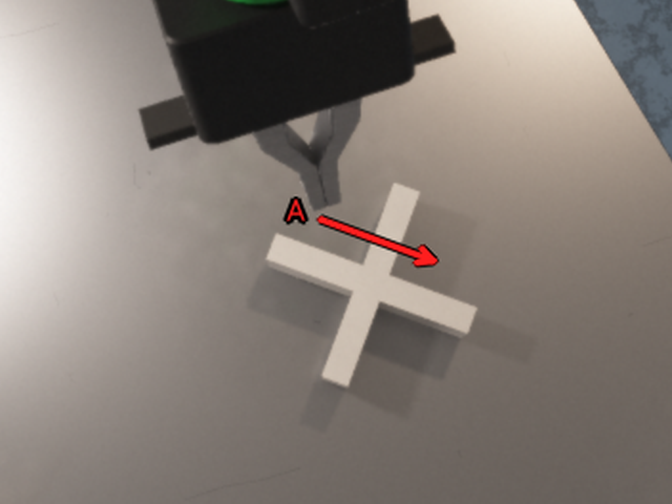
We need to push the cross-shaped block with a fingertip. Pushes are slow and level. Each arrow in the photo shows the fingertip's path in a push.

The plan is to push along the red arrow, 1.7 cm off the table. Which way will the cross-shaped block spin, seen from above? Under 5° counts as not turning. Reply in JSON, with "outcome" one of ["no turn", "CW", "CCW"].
{"outcome": "CW"}
